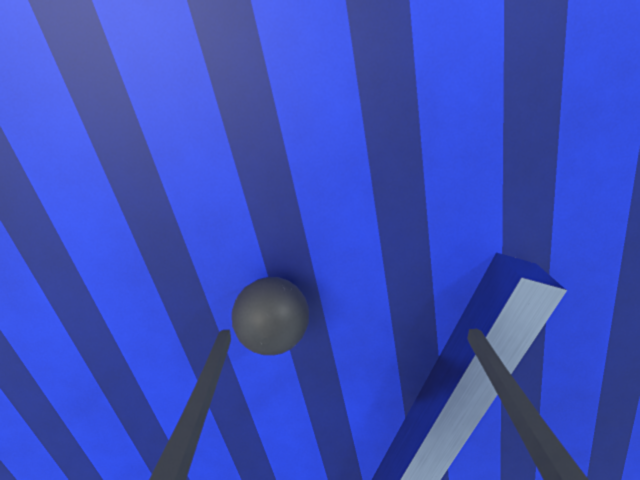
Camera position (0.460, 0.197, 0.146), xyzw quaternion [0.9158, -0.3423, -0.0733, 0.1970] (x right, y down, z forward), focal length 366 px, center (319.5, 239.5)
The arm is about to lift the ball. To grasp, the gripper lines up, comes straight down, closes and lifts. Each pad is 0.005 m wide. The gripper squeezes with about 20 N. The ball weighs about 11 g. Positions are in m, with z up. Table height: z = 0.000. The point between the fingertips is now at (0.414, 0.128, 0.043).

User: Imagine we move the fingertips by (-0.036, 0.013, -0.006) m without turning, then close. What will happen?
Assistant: The fingers miss it, and close on air.

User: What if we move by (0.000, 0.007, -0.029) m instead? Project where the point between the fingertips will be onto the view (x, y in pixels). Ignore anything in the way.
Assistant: (333, 278)

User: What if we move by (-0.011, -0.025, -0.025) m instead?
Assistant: (360, 345)
